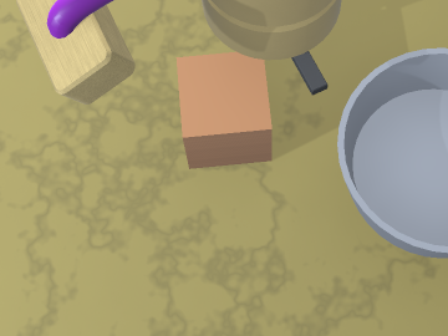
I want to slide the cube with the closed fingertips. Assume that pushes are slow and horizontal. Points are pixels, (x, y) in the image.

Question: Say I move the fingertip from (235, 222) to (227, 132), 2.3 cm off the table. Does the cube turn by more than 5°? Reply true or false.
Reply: false
